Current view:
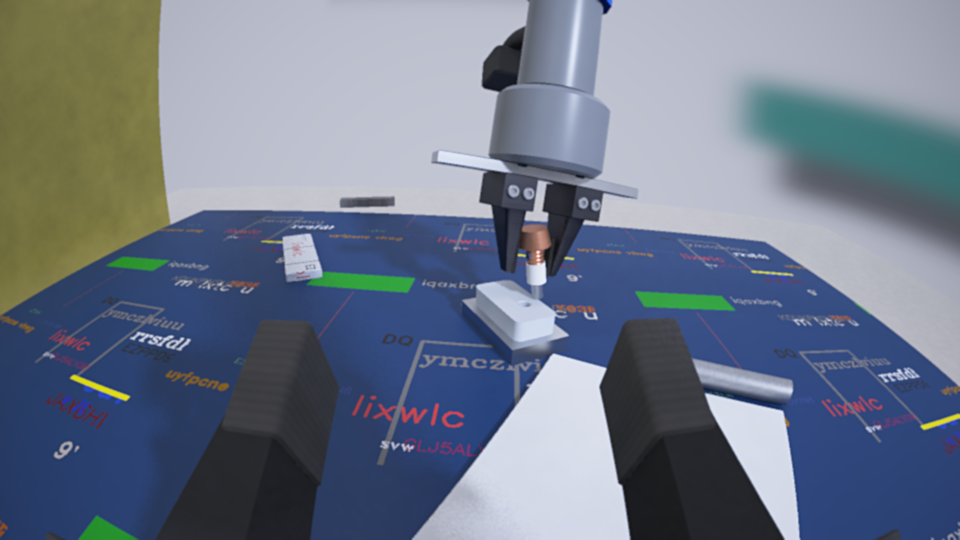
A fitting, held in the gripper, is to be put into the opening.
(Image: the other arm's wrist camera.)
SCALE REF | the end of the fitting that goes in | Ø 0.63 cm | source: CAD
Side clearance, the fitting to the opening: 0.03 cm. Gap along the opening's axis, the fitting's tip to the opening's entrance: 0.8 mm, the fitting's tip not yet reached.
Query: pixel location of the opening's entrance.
(524, 304)

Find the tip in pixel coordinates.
(537, 297)

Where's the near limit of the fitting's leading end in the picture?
(537, 299)

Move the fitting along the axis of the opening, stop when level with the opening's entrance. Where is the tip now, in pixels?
(537, 298)

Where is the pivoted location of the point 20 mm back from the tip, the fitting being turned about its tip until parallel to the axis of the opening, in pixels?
(540, 263)

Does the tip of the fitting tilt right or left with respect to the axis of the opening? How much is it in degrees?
8° right

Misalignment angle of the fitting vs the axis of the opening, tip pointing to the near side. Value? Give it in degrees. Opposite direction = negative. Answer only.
-1

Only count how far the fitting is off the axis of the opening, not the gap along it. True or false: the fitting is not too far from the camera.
False

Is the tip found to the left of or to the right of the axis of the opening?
right

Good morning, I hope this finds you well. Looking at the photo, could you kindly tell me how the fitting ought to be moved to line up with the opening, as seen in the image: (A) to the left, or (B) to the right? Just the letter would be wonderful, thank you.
A

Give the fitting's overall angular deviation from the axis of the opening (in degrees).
8
